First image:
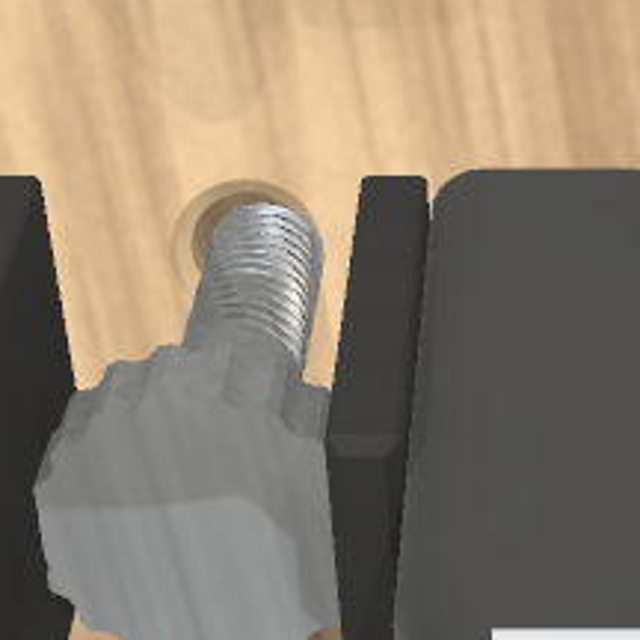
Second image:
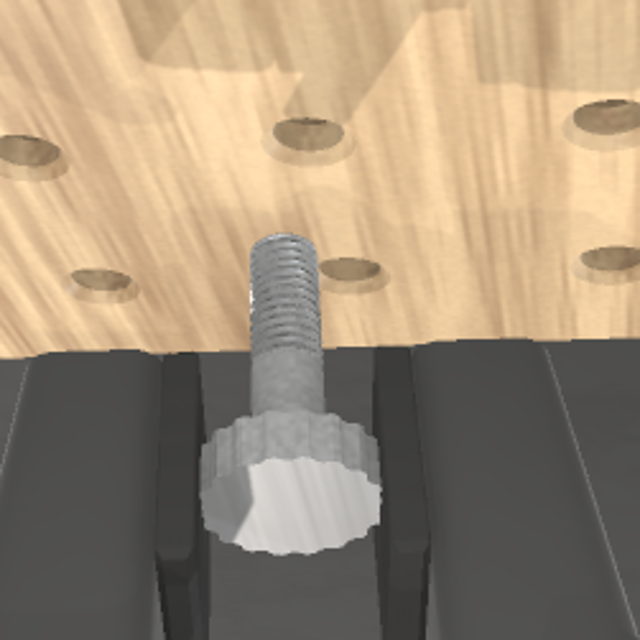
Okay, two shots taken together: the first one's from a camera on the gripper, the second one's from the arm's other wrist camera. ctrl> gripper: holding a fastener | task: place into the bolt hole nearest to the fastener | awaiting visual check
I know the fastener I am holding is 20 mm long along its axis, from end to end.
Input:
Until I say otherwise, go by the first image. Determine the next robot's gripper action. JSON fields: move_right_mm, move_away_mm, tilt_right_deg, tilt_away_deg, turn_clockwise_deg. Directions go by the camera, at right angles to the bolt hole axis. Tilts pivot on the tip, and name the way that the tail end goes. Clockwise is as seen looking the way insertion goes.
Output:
{"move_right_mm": -0.9, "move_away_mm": 2.9, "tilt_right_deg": 1, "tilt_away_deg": -12, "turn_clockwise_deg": 0}
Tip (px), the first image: [267, 251]
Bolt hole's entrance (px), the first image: [247, 252]
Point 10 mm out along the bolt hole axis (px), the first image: [230, 328]
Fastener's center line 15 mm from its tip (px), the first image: [220, 452]
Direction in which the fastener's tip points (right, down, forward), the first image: [0.00, -0.53, 0.85]
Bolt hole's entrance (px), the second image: [307, 143]
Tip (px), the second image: [283, 253]
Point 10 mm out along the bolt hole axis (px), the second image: [303, 265]
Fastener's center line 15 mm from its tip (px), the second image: [289, 435]
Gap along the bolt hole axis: 7.7 mm
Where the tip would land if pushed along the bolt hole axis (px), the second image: [287, 160]
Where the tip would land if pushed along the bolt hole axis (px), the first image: [278, 197]

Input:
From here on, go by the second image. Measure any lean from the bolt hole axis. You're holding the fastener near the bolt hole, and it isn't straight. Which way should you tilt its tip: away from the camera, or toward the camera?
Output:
toward

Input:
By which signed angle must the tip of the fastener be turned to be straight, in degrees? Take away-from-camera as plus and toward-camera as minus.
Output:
-11.2°
